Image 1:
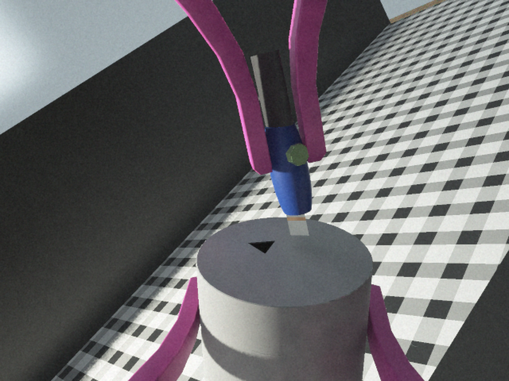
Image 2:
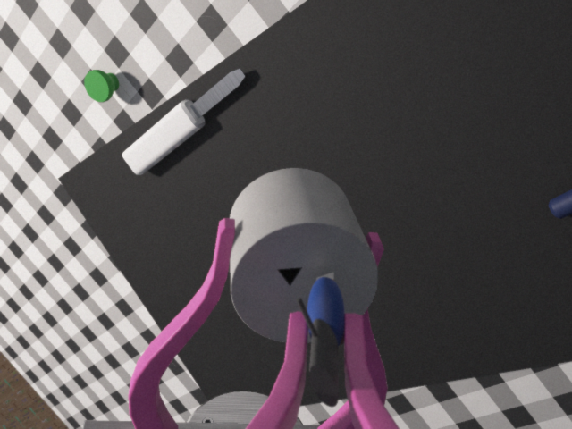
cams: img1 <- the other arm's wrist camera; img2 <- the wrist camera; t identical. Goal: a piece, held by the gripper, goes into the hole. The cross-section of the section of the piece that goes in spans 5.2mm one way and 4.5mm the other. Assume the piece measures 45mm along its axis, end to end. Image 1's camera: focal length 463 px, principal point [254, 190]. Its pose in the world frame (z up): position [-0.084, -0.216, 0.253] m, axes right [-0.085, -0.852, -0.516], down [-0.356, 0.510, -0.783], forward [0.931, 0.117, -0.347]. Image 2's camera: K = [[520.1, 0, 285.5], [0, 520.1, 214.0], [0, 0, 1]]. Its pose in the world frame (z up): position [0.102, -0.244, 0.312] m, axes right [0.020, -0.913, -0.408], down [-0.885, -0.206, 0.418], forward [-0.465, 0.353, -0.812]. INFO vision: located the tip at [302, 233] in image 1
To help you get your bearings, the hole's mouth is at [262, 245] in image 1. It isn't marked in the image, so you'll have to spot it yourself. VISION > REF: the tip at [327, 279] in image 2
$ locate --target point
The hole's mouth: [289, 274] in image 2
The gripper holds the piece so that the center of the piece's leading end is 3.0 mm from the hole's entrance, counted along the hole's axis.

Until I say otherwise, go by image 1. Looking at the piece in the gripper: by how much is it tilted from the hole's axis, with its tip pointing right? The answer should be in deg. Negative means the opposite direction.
+12
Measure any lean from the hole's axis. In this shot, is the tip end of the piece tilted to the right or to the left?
It's tilted to the right.
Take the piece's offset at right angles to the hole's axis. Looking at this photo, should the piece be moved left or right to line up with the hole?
It should be moved left.
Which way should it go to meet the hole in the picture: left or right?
Left
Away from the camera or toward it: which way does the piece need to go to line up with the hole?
toward
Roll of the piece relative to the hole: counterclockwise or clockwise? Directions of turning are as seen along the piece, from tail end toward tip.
counterclockwise
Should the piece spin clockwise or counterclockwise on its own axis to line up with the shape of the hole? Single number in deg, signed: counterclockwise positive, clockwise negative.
-22
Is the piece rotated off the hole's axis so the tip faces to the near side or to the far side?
near side
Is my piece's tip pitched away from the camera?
No.
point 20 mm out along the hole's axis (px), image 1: [262, 171]
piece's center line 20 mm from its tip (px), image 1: [286, 157]
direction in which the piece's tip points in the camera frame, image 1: [0.22, 0.94, 0.26]
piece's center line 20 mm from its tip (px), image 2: [325, 318]
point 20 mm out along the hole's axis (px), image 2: [299, 321]
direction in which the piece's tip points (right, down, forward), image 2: [0.09, -0.36, 0.93]
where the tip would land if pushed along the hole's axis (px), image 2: [325, 272]
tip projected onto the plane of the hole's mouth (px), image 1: [302, 243]
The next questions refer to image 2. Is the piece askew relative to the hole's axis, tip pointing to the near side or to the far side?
far side
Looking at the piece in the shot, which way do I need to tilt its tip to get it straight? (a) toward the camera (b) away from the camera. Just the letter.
a
